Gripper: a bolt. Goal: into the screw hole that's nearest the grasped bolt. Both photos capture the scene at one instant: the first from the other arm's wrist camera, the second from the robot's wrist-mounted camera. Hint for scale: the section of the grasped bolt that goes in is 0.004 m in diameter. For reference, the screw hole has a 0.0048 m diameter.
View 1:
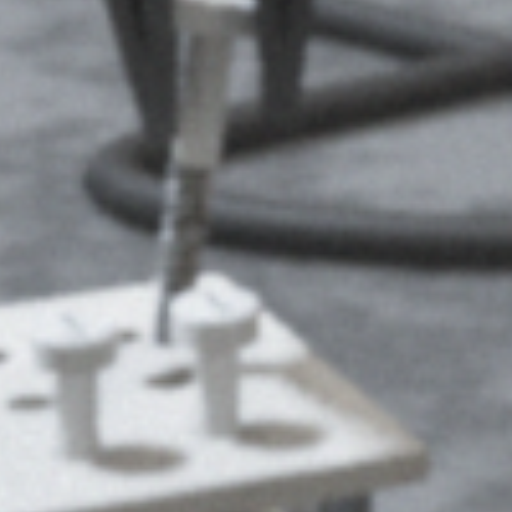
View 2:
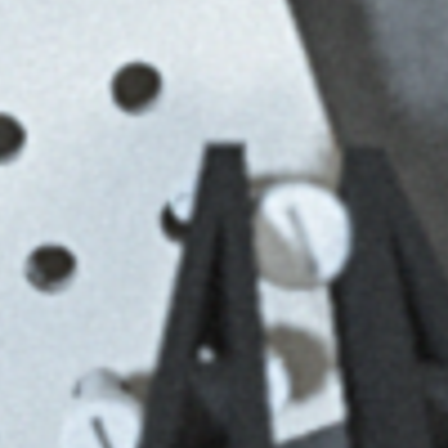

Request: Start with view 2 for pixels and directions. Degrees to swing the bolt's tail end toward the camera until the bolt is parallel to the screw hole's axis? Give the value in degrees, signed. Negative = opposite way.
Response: -7.1
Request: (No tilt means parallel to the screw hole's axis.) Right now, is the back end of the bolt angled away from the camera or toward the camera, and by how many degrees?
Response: Toward the camera, 7.1 degrees
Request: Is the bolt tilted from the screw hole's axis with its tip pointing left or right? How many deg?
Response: Left, 12.5 degrees
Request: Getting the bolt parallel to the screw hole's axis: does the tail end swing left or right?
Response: Left
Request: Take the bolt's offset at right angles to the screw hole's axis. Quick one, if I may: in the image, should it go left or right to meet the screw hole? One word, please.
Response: left
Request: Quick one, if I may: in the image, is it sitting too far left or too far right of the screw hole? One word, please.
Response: right
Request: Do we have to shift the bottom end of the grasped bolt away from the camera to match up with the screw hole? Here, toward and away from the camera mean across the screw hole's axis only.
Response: Yes
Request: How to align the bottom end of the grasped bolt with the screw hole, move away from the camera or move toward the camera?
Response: Away
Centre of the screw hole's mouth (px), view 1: [167, 381]
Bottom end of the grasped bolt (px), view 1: [169, 346]
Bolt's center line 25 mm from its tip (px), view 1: [209, 55]
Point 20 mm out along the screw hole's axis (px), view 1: [160, 156]
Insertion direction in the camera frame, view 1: [0.03, 0.84, 0.54]
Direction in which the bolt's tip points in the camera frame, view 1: [-0.14, 0.91, 0.38]
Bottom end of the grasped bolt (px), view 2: [191, 197]
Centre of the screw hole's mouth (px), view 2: [186, 220]
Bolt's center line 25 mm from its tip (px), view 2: [280, 230]
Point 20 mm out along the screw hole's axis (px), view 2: [208, 295]
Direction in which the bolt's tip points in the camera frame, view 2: [-0.18, -0.09, 0.98]
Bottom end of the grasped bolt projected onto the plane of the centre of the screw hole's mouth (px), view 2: [189, 190]
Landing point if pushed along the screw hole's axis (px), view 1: [169, 370]
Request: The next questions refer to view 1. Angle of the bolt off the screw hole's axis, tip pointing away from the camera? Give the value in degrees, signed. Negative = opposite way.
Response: -10.4
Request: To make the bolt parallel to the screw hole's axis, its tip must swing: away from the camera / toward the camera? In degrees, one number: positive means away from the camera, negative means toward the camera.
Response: 10.4
